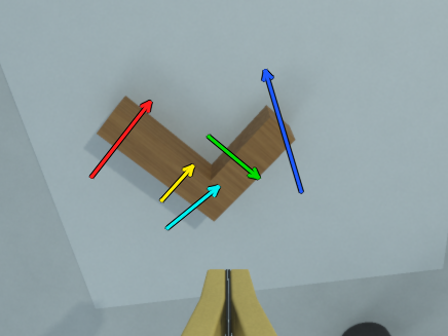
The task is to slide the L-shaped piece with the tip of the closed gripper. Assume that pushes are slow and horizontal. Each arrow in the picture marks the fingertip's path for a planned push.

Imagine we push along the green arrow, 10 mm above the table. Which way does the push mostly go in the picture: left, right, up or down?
right

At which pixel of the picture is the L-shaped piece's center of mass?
[200, 157]

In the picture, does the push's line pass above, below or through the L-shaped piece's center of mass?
Above it

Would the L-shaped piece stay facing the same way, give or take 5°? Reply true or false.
false
